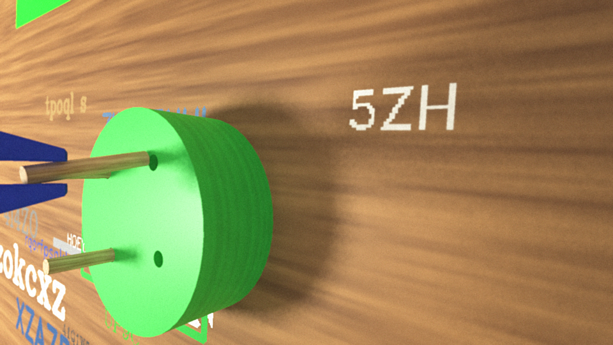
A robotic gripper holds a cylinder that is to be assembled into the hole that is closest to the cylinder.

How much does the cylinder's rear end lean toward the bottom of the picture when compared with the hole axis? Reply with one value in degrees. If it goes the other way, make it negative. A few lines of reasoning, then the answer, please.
Tip at (145, 158)
20 mm back along its center line: (70, 169)
If it were straight, that would be at (68, 155)
The difference has a component of 13.4 px toward the bottom of the picture
At about 3.96 px/mm, that's 13.4 / 3.96 = 3.4 mm
Its rear end leans asin(3.4 / 20) = 10° that way, so its tip points toward the top of the picture
Answer: +10
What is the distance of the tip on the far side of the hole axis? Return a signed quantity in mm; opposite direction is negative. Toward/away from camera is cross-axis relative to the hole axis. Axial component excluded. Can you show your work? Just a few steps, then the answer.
Tip at (145, 158), hole at (153, 162)
Gap along the axis ≈ 0.5 mm
Pushed straight in, it lands at (146, 158)
Its miss has a component of 6.4 px to the far side
Scale that way ≈ 1.85 px/mm
Offset = 6.4 / 1.85 = 3.5 mm
Answer: +3.5
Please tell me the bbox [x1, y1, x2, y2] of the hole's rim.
[148, 154, 157, 171]
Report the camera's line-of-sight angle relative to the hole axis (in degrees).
59
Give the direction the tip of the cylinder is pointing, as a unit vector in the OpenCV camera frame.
[0.57, -0.17, 0.80]
